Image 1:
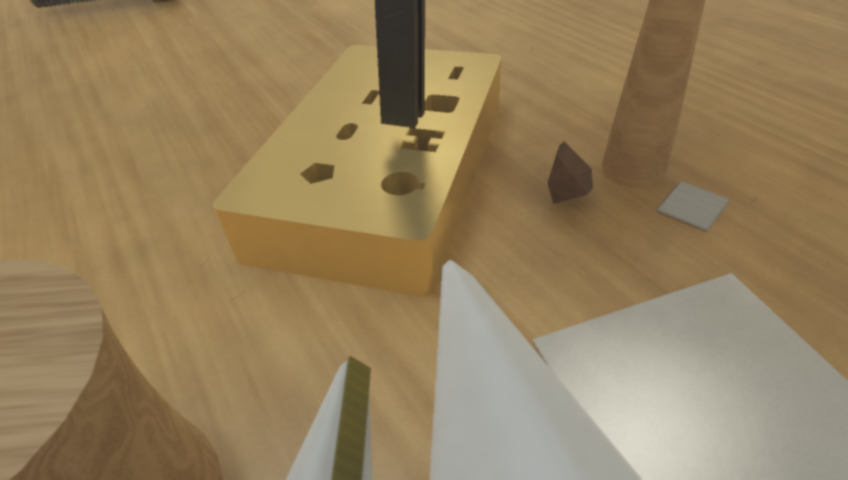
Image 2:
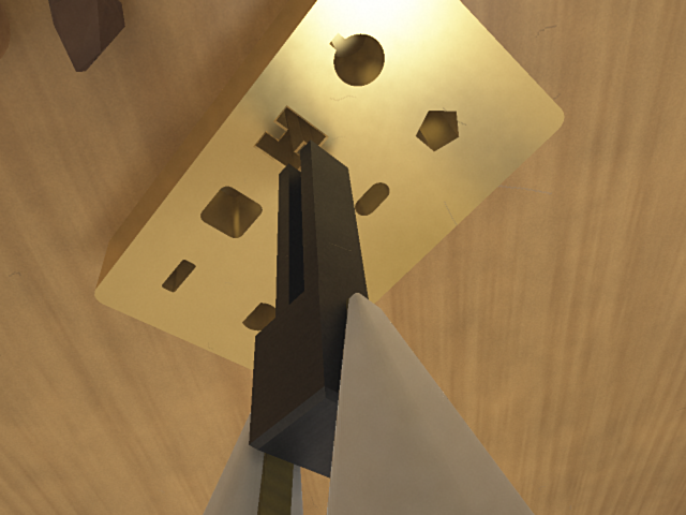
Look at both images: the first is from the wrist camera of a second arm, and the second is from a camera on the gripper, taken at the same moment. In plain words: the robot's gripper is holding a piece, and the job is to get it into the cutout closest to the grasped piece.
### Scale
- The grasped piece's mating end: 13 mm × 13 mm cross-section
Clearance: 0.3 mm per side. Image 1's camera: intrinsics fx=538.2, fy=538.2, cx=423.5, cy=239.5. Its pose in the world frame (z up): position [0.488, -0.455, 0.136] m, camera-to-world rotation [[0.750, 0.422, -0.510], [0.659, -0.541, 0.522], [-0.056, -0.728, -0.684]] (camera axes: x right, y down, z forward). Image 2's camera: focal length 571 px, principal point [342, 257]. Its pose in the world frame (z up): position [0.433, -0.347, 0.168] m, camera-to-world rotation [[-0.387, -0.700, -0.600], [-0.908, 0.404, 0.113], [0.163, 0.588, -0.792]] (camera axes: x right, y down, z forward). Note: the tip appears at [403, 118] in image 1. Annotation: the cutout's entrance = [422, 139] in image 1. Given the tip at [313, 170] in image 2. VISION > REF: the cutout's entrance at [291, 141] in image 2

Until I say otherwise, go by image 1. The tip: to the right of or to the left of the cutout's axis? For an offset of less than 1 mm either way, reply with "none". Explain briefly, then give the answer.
Tip at [403, 118], cutout at [422, 139]
Gap along the axis ≈ 7.8 mm
Pushed straight in, it lands at [404, 136]
Its miss has a component of 17.1 px to the left
Scale that way ≈ 2.65 px/mm
Offset = 17.1 / 2.65 = 6.5 mm
Answer: left

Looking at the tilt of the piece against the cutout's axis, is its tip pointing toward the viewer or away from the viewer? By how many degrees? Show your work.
If it were straight, the piece would be seen about 60° from end-on
It's seen about 65° from end-on
Its rear end leans 65 - 60 = 5° away from the viewer, so its tip points toward the viewer
Answer: toward, 5 degrees

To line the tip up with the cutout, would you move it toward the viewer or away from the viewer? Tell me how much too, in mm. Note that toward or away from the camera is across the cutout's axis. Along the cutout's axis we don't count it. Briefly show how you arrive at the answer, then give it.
Image 1: tip at [403, 118], cutout at [422, 139]
Image 2: tip at [313, 170], cutout at [291, 141]
Let g be the gap along the axis, d the offset away from image 1's camera, and s the offset to the right in image 1
s ≈ -6.4 mm
In image 1 it looks 8.0 mm out along the axis: 0.84 g + 0.54 d + 0.01 s = 8.0
In image 2 it looks 8.5 mm out along the axis: 0.43 g + 0.78 d - 0.46 s = 8.5
Solving: g = 7.8 mm, d = 2.8 mm
Answer: toward, 2.8 mm
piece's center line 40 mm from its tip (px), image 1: [400, 4]
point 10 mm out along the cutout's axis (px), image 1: [420, 115]
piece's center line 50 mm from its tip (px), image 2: [322, 304]
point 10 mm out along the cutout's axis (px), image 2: [294, 158]
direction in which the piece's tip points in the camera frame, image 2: [-0.07, -0.64, 0.77]
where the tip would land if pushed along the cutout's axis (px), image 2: [310, 157]

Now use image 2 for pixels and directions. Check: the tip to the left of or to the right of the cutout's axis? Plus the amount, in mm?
right, 4.0 mm

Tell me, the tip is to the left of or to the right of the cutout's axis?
right
